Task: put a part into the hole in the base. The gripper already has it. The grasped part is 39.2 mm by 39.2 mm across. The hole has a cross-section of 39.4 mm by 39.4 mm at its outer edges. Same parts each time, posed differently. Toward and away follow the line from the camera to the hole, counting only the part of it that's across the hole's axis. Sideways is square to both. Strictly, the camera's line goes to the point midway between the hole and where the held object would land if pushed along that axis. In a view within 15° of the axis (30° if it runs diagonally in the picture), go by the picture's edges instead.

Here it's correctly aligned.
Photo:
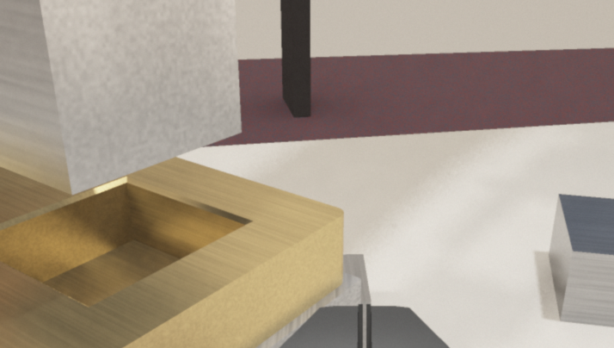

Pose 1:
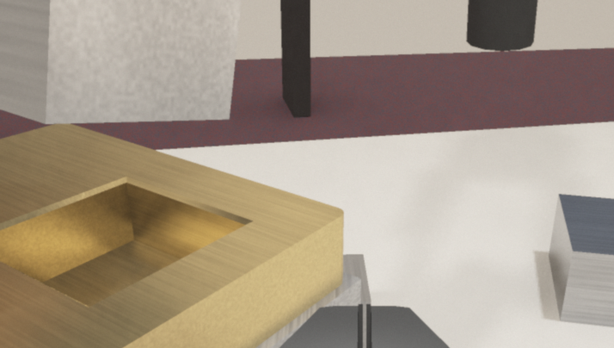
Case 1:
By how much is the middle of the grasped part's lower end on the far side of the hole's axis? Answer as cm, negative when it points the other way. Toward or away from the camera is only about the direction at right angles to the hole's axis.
-0.11
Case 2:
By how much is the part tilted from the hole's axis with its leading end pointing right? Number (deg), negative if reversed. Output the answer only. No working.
-11
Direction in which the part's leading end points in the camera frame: [-0.15, 0.96, 0.24]
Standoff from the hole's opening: 2.80 cm

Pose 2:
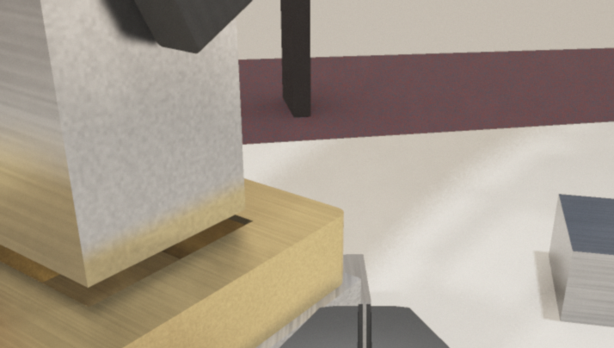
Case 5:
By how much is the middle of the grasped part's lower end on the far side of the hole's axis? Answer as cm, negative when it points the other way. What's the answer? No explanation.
0.00
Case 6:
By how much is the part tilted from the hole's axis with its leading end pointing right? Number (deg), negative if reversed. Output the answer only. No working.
0
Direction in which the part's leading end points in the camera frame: [-0.03, 0.91, 0.42]
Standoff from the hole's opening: 0.29 cm

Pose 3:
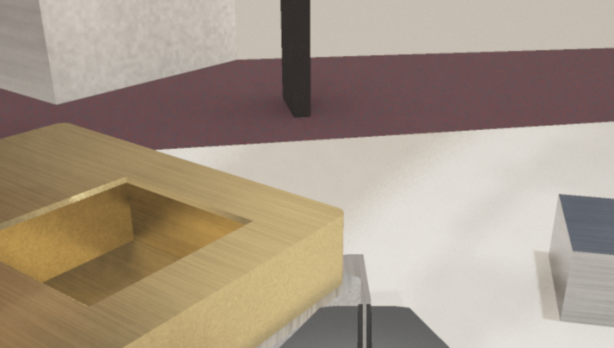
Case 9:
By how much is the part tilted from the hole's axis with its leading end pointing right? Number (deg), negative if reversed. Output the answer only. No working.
0
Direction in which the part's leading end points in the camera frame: [-0.03, 0.91, 0.42]
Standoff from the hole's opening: 3.50 cm

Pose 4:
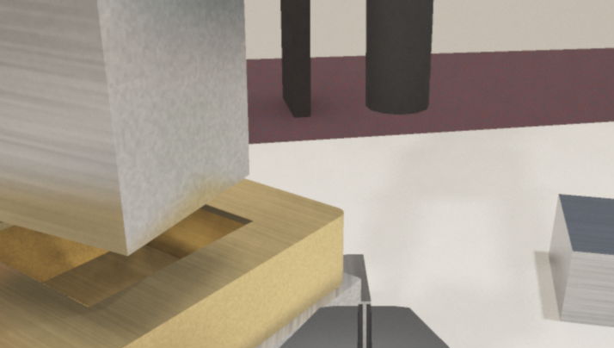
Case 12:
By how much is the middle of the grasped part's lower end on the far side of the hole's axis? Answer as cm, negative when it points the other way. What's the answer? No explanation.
-0.21
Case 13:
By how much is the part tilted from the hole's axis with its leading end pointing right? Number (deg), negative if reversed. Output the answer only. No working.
-1
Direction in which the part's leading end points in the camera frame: [-0.04, 0.90, 0.43]
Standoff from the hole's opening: 0.96 cm

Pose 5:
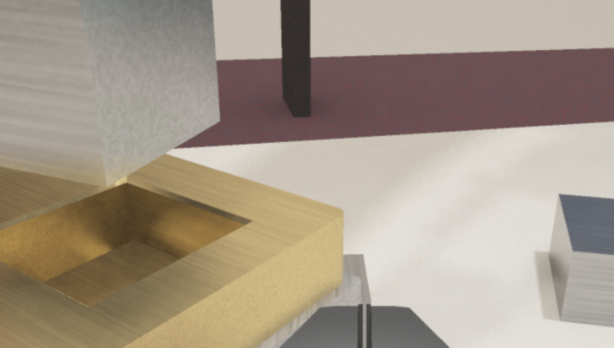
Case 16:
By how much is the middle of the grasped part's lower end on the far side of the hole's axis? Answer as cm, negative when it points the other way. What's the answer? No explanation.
1.05
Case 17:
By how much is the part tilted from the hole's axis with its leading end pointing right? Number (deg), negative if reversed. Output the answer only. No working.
0
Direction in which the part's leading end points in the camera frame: [-0.03, 0.90, 0.44]
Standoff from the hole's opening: 1.72 cm

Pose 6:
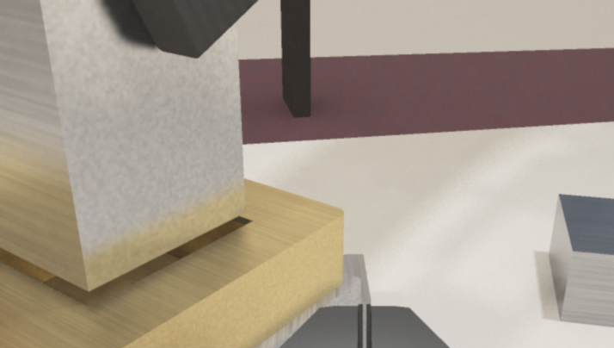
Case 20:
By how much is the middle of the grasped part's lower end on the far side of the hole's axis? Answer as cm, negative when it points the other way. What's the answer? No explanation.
-0.01
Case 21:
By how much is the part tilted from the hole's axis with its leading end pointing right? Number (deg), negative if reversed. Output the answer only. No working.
0
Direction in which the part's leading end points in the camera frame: [-0.03, 0.91, 0.42]
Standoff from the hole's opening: 0.22 cm

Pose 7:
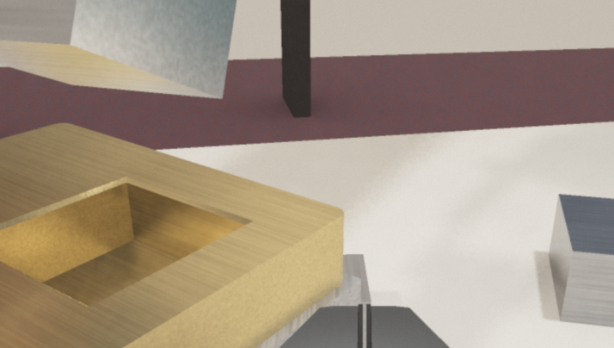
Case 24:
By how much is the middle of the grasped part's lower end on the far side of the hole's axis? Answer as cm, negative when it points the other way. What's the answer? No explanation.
-0.26
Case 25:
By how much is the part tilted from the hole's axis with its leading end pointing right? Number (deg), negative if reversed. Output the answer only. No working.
-16
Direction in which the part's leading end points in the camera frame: [-0.15, 0.99, 0.00]
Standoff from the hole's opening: 3.45 cm
